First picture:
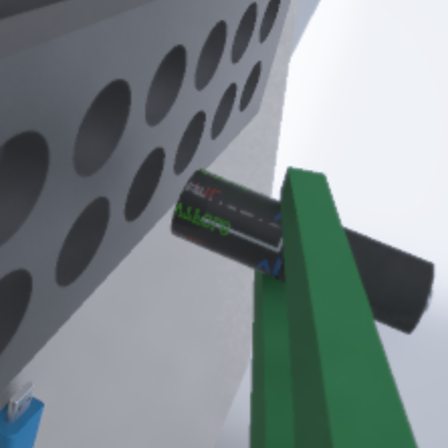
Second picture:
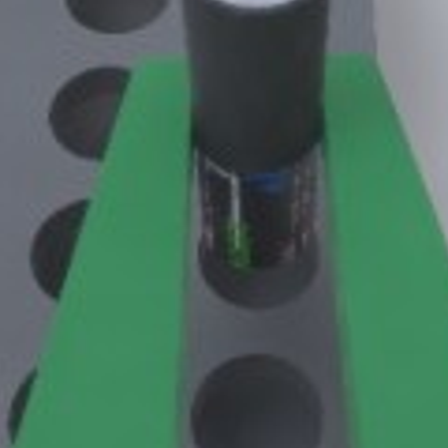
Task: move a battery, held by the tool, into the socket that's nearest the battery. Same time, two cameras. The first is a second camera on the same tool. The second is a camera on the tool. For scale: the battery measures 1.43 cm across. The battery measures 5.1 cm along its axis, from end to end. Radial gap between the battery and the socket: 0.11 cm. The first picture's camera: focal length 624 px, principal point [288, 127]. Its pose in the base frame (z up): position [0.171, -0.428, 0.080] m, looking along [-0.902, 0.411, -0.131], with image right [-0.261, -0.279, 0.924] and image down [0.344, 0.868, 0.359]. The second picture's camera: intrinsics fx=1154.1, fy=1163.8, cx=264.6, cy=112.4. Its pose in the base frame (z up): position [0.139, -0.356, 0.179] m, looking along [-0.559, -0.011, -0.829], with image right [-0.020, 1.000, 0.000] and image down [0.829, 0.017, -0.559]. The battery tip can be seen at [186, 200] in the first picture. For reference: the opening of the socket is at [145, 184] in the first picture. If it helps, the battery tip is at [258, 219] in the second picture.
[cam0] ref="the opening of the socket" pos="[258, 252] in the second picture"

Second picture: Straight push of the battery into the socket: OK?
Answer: Yes. It's lined up and straight, so slide it straight in.
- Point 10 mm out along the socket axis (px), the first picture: [190, 202]
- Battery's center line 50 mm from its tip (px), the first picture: [422, 299]
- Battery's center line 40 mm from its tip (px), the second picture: [256, 20]
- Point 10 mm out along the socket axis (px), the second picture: [258, 216]
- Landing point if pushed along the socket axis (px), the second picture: [258, 253]
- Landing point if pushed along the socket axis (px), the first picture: [145, 184]
